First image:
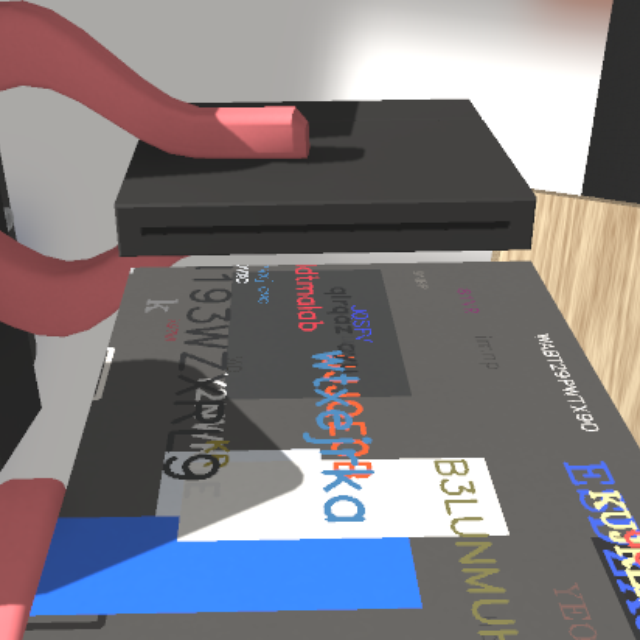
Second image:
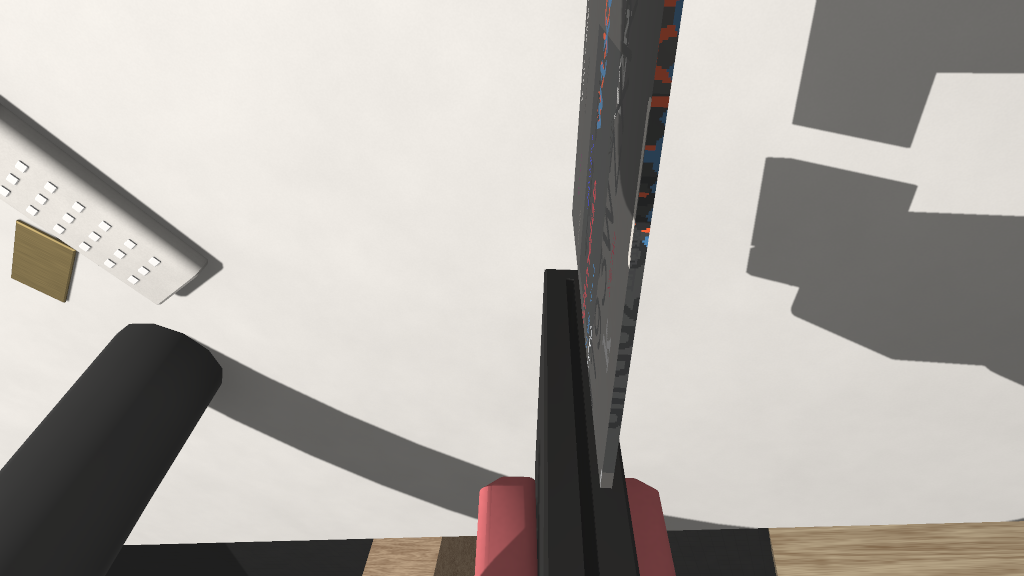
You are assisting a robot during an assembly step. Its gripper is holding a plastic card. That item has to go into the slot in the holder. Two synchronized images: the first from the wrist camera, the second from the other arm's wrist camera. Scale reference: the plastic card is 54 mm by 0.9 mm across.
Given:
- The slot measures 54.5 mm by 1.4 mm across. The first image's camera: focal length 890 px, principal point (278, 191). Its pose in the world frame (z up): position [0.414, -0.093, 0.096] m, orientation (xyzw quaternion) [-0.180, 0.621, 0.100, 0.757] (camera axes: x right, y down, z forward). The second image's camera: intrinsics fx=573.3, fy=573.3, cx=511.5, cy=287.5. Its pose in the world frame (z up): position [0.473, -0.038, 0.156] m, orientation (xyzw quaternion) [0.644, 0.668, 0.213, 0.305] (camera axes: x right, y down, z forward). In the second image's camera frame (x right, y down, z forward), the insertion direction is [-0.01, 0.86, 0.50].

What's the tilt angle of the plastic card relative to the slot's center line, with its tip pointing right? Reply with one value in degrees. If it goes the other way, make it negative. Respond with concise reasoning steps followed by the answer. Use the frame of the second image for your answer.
Tip at (584, 305)
20 mm back along its center line: (600, 136)
If it were straight, that would be at (600, 136)
The difference has a component of 0.0 px right
At about 10.05 px/mm, that's 0.0 / 10.05 = 0.0 mm
Its tail end leans asin(0.0 / 20) = 0° that way
Answer: 0
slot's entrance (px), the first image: (325, 228)
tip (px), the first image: (331, 266)
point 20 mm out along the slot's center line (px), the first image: (335, 297)
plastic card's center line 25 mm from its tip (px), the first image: (346, 375)
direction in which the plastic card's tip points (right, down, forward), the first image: [-0.01, -0.40, 0.92]
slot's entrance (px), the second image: (577, 382)
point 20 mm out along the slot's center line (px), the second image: (590, 241)
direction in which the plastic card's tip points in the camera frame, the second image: [-0.01, 0.86, 0.50]
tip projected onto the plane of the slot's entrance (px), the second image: (577, 382)
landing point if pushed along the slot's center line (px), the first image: (325, 228)
